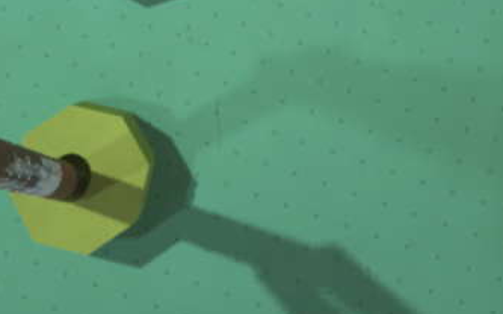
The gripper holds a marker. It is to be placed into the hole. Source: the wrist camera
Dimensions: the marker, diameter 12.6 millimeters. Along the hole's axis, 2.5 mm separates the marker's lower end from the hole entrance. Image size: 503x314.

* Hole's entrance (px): (70, 175)
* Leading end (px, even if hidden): (72, 184)
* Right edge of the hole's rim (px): (91, 175)
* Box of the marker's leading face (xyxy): [58, 168, 86, 200]
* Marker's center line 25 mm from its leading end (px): (47, 177)
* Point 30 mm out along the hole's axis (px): (48, 192)
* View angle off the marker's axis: 20 degrees
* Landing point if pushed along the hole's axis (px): (73, 182)

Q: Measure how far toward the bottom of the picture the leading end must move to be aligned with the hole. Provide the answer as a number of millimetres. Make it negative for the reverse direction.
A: -2.5

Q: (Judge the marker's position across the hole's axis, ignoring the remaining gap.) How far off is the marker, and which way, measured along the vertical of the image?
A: 2.5 mm toward the bottom

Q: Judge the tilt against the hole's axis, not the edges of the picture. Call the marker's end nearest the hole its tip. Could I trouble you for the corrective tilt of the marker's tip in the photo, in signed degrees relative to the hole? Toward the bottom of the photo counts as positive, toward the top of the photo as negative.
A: -15°

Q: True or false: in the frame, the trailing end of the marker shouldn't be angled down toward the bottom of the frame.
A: False
